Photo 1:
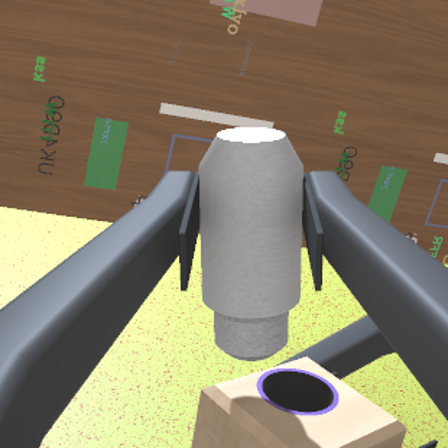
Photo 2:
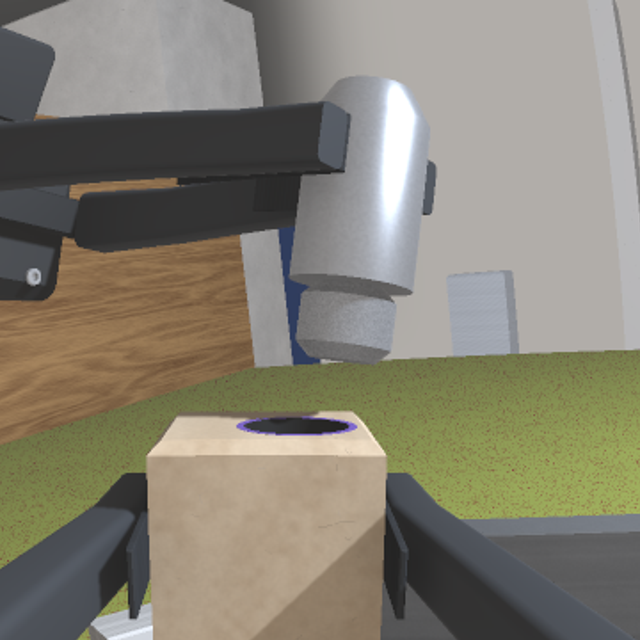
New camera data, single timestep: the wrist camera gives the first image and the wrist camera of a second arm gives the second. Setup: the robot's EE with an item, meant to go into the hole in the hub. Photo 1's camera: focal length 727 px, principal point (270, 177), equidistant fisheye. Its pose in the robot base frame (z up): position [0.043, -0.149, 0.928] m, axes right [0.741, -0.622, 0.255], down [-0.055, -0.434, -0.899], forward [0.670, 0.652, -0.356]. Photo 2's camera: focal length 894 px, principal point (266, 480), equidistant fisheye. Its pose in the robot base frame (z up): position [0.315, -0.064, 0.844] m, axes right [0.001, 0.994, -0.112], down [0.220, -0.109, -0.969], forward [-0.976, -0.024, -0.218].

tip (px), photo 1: (251, 348)
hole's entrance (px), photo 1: (298, 390)
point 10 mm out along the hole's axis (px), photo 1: (306, 357)
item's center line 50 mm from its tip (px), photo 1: (251, 145)
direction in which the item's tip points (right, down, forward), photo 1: [-0.01, 0.96, 0.27]
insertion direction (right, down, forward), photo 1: [-0.18, 0.94, 0.28]
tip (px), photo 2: (341, 360)
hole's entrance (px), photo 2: (296, 425)
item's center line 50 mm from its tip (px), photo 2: (372, 102)
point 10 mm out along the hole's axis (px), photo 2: (297, 368)
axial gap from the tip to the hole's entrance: 10.5 mm
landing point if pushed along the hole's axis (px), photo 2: (340, 417)
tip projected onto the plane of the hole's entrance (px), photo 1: (244, 384)
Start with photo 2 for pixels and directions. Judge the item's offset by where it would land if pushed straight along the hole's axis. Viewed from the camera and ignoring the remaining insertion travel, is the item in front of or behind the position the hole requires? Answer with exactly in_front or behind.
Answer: behind
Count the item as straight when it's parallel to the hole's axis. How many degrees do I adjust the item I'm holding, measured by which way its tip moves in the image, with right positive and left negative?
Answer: 7°
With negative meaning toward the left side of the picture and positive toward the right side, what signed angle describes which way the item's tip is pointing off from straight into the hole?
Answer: -7°
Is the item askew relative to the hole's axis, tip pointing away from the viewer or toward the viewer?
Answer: toward
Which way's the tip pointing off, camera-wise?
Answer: Toward the camera.
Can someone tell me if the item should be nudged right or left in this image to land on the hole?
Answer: It should be nudged left.
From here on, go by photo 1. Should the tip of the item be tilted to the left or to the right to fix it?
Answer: The tip should be tilted to the left.
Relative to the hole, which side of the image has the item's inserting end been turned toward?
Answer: Right
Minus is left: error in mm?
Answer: -13.4 mm
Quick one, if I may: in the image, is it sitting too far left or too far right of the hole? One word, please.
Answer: left
